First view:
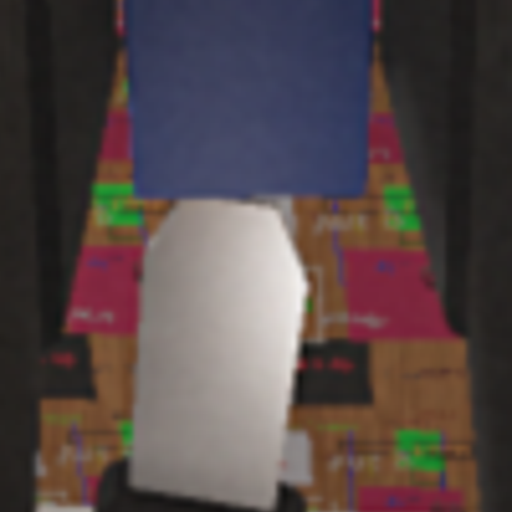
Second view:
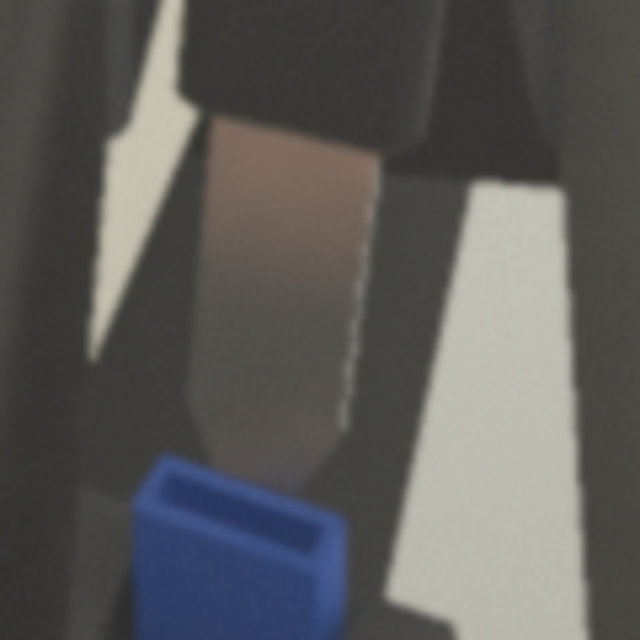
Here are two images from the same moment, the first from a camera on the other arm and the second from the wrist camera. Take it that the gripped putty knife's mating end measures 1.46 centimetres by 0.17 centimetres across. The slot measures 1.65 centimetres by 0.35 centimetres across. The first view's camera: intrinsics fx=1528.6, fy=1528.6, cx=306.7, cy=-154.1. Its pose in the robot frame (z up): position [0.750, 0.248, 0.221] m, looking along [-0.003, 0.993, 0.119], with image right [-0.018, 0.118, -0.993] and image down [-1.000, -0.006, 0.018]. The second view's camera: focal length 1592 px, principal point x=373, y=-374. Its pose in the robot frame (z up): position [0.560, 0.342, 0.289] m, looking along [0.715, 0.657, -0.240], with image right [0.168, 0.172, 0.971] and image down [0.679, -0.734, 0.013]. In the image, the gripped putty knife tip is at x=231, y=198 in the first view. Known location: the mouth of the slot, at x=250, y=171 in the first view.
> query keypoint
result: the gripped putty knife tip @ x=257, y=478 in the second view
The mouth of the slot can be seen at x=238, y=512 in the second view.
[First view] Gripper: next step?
Swing the gripped putty knife's rear end 5 degrees to the right, pivoting on its tip. Turn it 9 degrees clockwise, as seen from its rear end. Shift the gripped putty knife 0.0016 m to the right and 0.0009 m nearer to the camera. Then slide it straight in.
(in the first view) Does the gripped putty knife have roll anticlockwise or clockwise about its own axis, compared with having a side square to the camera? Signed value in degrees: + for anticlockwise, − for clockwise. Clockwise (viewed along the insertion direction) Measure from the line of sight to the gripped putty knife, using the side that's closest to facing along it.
5
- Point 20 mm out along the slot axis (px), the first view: x=252, y=337
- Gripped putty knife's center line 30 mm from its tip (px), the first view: x=209, y=425
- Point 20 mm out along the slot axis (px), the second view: x=236, y=341
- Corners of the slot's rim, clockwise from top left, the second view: x=169, y=470, x=325, y=526, x=310, y=556, x=151, y=498
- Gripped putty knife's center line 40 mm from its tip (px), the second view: x=298, y=120
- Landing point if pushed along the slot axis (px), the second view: x=257, y=510
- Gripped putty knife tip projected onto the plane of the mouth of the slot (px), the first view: x=231, y=164
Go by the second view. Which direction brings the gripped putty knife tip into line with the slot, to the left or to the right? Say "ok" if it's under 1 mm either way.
Left
